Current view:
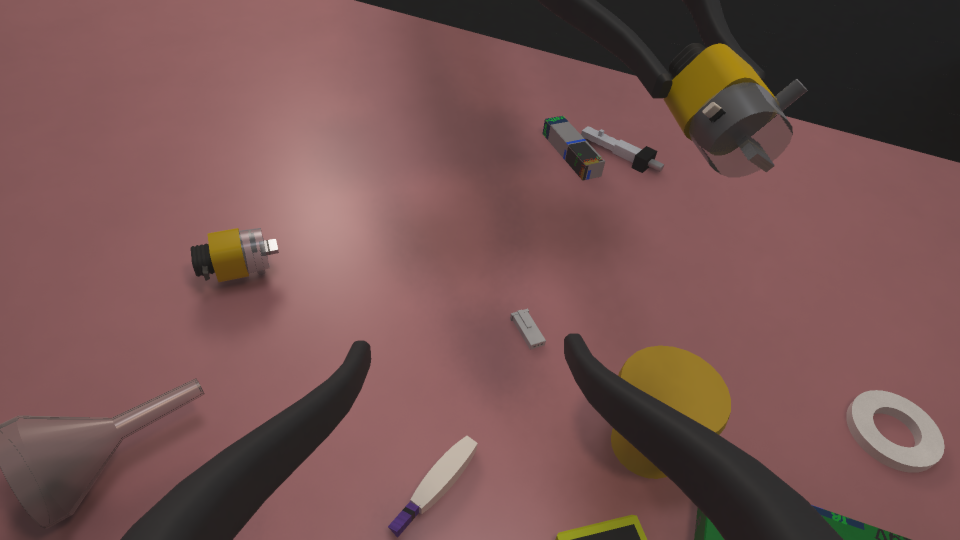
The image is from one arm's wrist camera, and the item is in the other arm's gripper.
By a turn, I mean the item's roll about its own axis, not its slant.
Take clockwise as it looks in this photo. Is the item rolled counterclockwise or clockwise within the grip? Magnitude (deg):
Clockwise, 31.3 degrees

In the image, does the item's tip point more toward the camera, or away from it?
Toward

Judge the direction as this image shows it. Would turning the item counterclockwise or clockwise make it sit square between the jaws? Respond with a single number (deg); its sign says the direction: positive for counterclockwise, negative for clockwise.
31.3

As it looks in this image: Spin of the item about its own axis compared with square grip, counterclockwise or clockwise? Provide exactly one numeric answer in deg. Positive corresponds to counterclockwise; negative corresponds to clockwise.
-31.3
